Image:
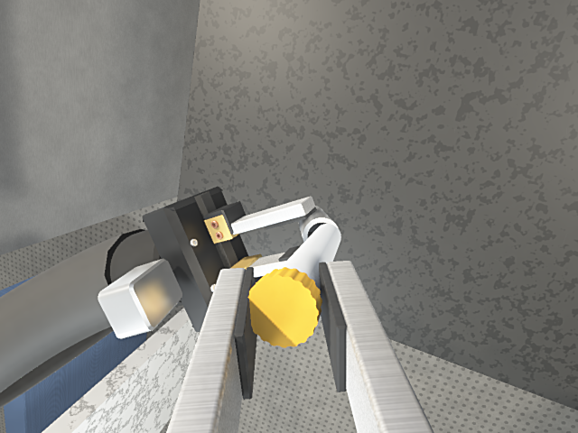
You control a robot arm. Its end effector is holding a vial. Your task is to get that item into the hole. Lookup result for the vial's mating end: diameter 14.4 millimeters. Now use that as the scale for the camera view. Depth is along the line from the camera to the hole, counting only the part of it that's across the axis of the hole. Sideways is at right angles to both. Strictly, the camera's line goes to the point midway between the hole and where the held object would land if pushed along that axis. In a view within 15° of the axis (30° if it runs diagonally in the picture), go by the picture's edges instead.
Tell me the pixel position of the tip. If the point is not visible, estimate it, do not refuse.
[328, 236]

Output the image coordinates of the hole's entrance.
[321, 235]

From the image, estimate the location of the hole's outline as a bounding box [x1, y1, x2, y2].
[307, 222, 335, 249]

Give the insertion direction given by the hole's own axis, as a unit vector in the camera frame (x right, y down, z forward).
[-0.03, -0.17, 0.99]

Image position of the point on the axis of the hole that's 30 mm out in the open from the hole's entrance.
[329, 250]

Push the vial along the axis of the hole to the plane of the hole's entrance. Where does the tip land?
[327, 235]

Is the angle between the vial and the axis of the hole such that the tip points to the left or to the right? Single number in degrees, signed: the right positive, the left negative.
11

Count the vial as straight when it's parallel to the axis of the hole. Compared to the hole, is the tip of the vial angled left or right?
Right.

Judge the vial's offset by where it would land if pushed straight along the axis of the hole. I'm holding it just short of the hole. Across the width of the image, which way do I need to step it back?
To the left.

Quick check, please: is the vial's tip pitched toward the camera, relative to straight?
No

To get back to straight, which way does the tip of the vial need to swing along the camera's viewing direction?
Toward the camera

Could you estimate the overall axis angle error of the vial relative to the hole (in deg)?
15
